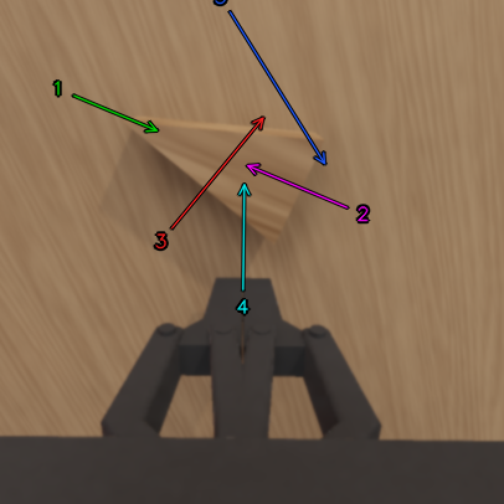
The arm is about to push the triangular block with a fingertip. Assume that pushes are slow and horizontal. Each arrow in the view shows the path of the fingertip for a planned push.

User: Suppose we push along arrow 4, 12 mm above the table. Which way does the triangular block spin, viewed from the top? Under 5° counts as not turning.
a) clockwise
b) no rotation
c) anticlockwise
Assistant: c
